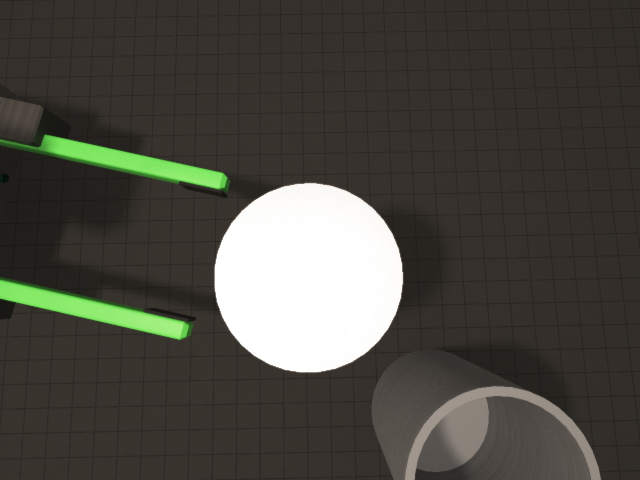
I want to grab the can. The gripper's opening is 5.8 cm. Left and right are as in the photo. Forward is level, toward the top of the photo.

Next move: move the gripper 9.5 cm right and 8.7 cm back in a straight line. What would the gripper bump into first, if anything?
The can
